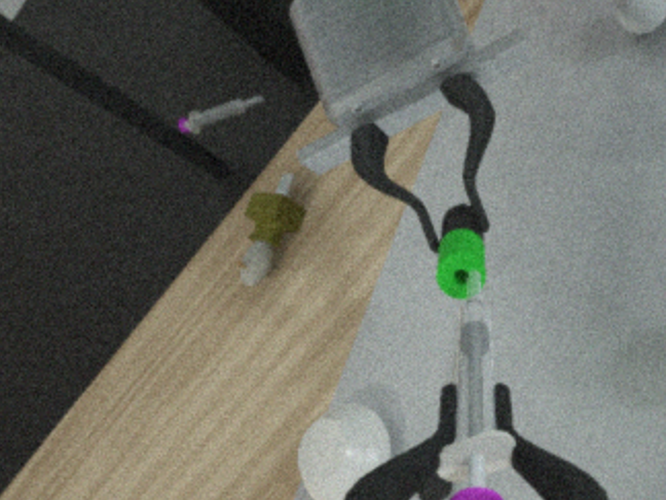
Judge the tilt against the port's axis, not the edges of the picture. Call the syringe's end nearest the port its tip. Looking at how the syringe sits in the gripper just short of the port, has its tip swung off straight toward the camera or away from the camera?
Its tip has swung 2° toward the camera.
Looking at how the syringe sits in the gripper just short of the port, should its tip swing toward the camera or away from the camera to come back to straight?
Its tip should swing 2° away from the camera.
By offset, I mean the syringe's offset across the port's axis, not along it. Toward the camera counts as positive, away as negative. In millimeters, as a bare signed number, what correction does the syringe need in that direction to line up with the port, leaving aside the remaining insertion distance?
-2.6
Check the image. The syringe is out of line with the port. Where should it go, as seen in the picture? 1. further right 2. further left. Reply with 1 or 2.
2
